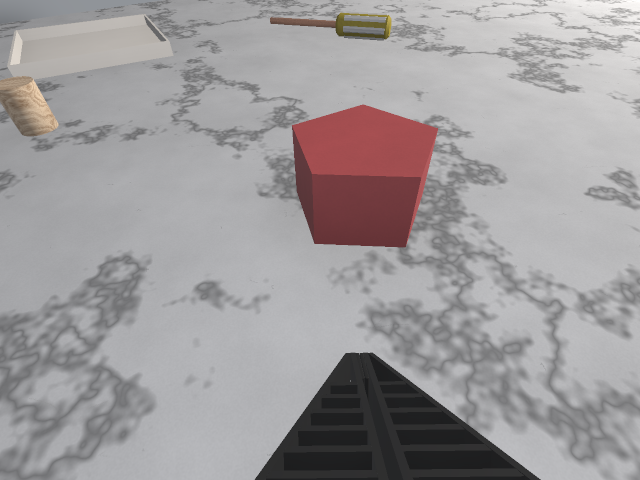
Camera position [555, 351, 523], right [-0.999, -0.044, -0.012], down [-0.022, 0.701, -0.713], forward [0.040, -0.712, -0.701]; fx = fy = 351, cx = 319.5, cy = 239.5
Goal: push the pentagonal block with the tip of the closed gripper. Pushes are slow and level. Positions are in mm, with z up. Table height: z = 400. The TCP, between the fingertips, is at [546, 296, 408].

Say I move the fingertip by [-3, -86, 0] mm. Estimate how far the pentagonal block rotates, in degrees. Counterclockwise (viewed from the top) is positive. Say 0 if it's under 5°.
0

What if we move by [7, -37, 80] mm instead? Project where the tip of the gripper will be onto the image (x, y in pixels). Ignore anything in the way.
[346, 84]
